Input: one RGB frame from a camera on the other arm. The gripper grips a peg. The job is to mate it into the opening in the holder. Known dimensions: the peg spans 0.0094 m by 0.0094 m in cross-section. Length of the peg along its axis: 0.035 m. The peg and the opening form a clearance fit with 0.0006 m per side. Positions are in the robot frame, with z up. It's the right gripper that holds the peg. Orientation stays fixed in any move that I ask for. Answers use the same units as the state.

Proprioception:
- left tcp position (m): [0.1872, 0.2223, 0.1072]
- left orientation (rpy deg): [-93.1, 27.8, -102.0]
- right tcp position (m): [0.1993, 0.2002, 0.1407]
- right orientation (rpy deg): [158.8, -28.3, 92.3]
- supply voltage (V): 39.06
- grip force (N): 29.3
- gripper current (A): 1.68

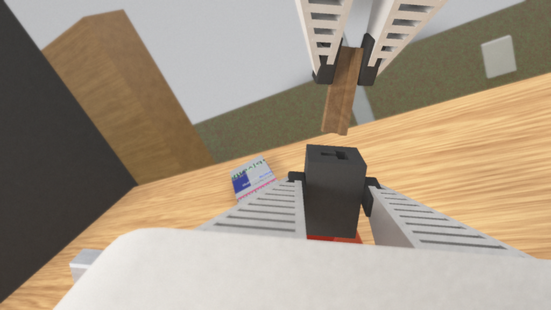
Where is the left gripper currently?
[0.1872, 0.2223, 0.1072]
